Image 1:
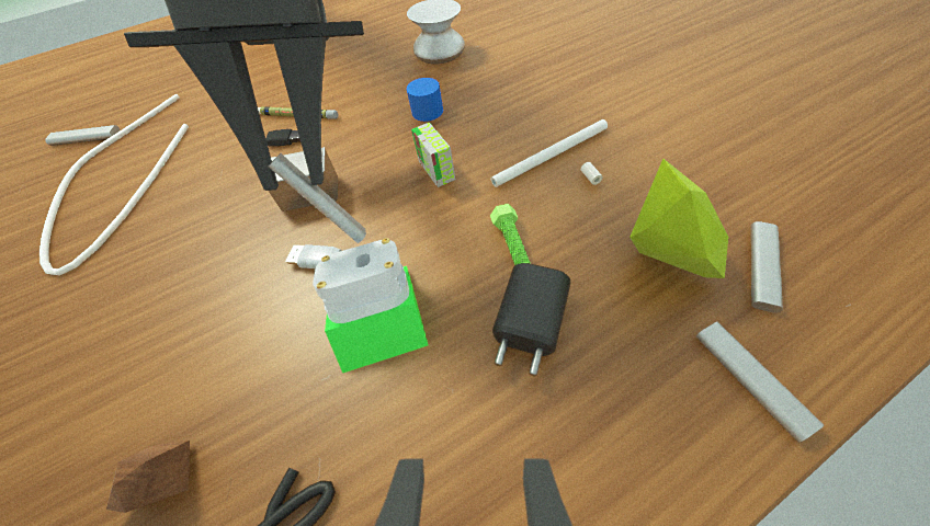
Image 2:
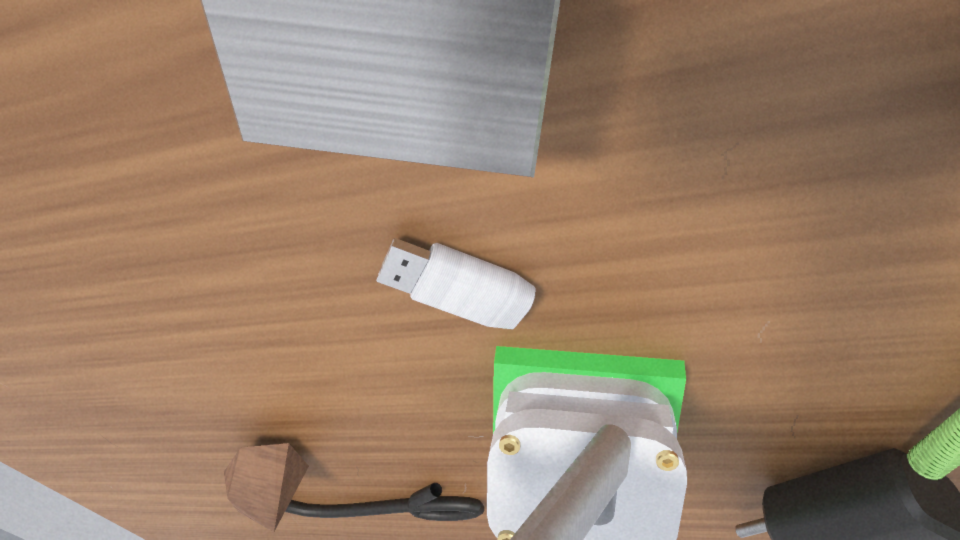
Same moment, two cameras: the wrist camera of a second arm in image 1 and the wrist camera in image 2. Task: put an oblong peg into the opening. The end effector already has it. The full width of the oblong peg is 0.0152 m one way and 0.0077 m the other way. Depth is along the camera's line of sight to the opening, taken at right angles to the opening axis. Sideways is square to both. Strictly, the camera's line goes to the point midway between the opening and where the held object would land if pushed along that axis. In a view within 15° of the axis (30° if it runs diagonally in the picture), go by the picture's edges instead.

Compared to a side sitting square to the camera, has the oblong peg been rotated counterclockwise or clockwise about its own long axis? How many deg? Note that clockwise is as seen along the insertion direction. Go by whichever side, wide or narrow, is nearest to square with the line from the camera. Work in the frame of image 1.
Clockwise, 17°

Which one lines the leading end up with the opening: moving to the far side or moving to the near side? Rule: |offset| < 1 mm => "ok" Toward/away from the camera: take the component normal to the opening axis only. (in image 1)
Near side

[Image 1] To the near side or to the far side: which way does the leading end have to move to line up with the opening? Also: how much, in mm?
Near side, 20.6 mm

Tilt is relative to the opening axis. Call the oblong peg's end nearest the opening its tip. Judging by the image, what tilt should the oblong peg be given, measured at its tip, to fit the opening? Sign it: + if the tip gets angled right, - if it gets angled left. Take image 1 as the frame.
-27°

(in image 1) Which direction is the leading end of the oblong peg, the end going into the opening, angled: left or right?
right
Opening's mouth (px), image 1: (362, 260)
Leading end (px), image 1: (361, 235)
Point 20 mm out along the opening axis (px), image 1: (350, 230)
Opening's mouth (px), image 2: (598, 501)
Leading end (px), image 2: (613, 452)
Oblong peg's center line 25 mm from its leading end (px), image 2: (559, 524)
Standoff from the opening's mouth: 6.2 mm
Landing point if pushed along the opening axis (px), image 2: (611, 434)
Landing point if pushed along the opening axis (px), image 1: (364, 244)

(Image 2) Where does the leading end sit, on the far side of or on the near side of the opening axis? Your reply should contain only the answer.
Near side
